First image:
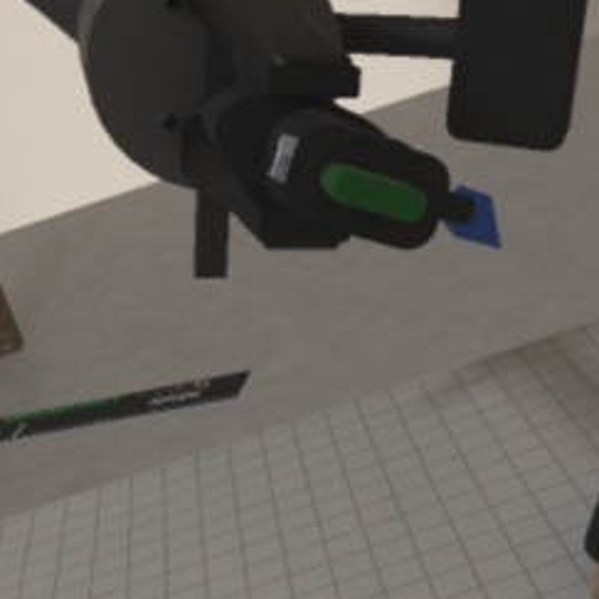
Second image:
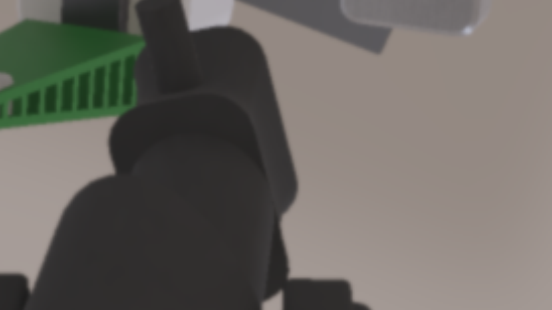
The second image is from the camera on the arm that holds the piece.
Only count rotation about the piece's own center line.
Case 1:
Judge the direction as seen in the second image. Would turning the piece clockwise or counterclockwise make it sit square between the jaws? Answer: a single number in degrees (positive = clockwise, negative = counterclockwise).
14.6
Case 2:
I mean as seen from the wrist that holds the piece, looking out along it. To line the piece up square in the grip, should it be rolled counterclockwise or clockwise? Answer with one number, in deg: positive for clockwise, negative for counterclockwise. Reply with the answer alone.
14.6
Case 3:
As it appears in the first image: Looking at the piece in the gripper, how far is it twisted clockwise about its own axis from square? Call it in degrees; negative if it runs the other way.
14.6
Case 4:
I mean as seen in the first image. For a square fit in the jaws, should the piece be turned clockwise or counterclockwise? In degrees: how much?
counterclockwise, 14.6°
